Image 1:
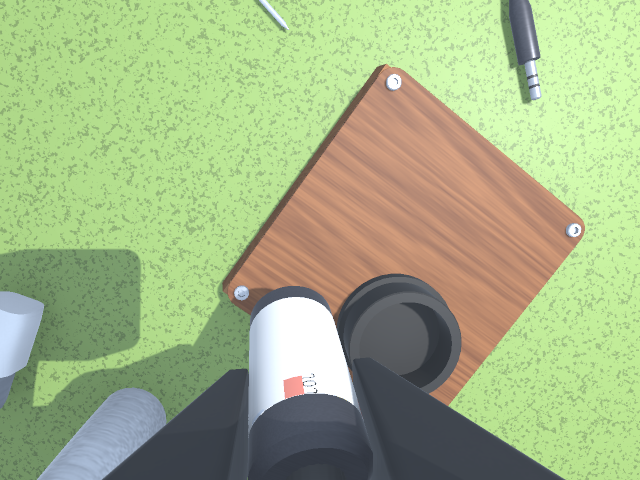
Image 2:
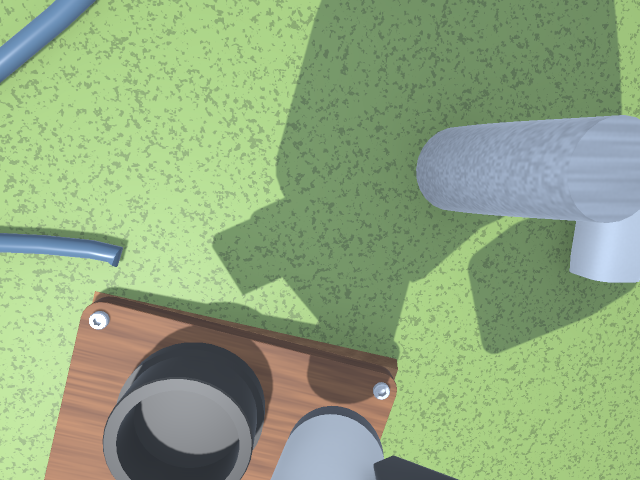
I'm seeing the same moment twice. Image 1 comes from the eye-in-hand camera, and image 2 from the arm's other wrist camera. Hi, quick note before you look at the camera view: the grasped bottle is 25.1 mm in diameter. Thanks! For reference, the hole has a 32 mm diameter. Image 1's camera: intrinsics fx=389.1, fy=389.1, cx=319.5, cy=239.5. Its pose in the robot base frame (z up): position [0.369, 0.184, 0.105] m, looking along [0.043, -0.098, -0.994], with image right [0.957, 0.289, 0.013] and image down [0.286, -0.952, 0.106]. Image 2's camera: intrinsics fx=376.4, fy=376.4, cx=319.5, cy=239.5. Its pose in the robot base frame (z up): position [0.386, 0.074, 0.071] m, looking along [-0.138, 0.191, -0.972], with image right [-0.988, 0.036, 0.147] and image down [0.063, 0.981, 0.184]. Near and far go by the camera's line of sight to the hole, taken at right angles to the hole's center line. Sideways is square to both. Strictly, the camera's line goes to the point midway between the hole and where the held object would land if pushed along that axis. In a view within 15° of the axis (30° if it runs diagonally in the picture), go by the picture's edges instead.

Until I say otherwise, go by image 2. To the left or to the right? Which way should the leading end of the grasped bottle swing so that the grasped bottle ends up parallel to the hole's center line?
left
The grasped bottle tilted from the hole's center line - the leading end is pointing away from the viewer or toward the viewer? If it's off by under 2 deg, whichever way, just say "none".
away
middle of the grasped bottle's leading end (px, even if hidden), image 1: (290, 316)
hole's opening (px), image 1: (405, 347)
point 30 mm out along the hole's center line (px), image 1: (440, 396)
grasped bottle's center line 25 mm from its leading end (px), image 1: (298, 375)
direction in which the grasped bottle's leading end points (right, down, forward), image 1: [-0.15, -0.43, 0.89]
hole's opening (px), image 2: (178, 446)
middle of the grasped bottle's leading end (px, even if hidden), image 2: (334, 452)
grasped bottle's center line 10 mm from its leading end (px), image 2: (332, 473)
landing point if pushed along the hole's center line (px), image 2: (332, 440)
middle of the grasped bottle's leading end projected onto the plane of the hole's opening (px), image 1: (290, 311)
